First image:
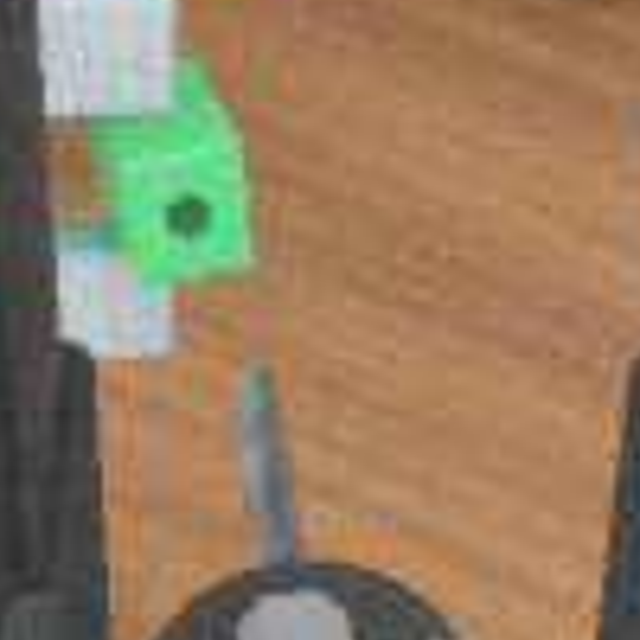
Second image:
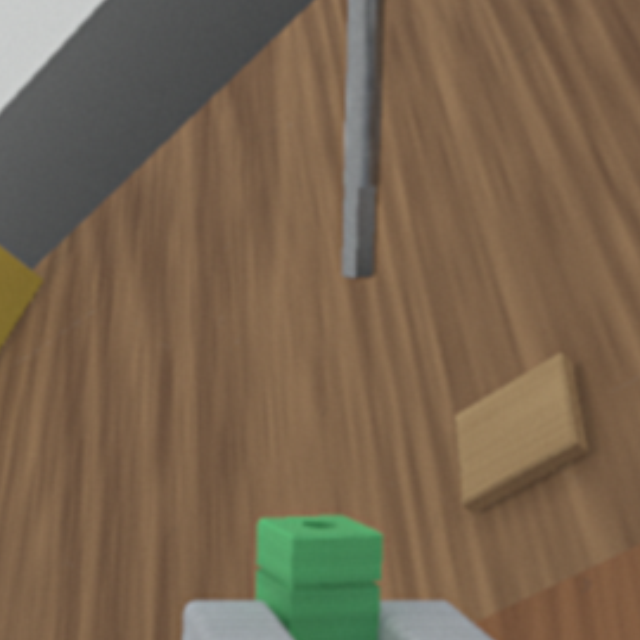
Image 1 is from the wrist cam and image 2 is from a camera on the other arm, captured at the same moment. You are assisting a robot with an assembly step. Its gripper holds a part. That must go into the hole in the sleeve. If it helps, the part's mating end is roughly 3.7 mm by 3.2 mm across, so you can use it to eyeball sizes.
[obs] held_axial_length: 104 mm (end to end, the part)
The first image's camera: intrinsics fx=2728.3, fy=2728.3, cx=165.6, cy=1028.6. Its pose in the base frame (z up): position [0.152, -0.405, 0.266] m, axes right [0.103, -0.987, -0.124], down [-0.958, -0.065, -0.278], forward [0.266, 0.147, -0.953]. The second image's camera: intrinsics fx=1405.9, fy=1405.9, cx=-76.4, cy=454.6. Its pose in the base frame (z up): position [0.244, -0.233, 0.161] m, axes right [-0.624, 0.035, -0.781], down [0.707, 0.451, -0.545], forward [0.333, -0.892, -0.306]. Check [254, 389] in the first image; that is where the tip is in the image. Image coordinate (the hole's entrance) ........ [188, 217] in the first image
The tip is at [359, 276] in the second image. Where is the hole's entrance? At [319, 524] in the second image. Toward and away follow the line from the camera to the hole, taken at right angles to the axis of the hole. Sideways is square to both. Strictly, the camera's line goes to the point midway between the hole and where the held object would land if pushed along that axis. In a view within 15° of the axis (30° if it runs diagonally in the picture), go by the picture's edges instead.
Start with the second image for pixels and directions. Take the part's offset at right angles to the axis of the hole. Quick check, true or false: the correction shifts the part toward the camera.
True
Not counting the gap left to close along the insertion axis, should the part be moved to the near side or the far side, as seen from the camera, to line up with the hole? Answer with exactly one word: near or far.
near
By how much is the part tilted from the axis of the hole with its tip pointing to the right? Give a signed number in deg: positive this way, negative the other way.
1
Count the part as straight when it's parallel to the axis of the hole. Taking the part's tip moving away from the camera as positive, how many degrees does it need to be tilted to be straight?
-8°
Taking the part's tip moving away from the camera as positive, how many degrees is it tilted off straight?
8°
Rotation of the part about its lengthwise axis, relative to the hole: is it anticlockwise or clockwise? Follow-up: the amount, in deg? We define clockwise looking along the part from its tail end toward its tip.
Hard to tell from this view: somewhere between 14° clockwise and 17° anticlockwise. I'd look again from closer, or from another side.
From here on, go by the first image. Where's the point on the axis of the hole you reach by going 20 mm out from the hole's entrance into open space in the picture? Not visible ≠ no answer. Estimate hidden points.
[230, 305]
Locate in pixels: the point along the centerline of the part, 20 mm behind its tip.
[268, 488]
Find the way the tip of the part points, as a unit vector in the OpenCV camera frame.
[-0.02, -0.53, 0.85]
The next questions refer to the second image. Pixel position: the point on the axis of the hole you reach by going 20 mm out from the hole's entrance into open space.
[326, 347]
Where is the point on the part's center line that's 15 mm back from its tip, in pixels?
[363, 137]
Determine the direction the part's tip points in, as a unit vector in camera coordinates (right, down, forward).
[0.06, 0.96, 0.28]
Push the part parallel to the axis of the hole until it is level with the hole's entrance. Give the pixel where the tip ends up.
[348, 523]
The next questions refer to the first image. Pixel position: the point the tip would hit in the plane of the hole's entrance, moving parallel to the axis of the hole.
[194, 259]
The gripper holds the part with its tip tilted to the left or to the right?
The tip is tilted to the right.
